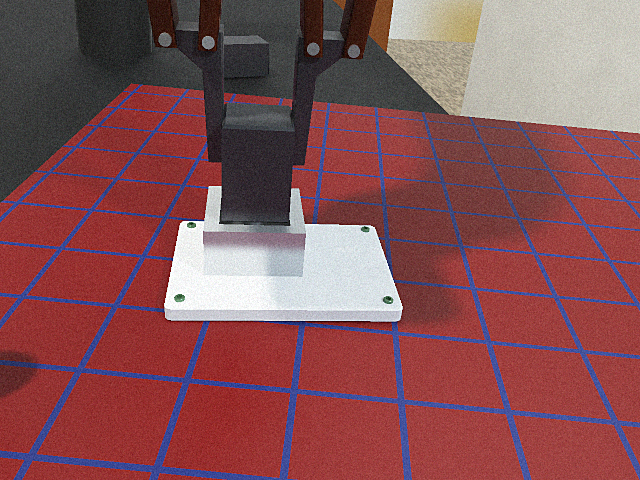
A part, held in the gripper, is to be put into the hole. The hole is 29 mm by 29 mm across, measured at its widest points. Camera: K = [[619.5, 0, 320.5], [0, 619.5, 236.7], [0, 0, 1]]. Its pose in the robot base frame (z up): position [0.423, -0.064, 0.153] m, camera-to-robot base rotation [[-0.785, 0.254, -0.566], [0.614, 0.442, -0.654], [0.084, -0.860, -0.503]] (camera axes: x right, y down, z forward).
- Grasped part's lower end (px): (255, 208)
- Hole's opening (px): (254, 208)
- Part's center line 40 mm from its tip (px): (258, 118)
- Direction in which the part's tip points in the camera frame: [-0.08, 0.86, 0.50]
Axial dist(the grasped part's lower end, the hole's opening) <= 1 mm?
Yes
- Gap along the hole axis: 0.2 mm
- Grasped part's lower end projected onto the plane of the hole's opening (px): (255, 208)
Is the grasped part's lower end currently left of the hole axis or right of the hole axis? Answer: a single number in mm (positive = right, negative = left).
+0.2
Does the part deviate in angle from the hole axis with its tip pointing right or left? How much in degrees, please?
0 deg
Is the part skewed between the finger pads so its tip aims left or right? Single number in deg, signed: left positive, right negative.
0
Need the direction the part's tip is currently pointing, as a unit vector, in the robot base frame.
[0.00, 0.00, -1.00]
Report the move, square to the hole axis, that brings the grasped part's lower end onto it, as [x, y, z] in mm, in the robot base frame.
[0.1, -0.2, 0.0]
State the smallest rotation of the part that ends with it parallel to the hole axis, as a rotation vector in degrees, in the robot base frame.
[0, 0, 0]
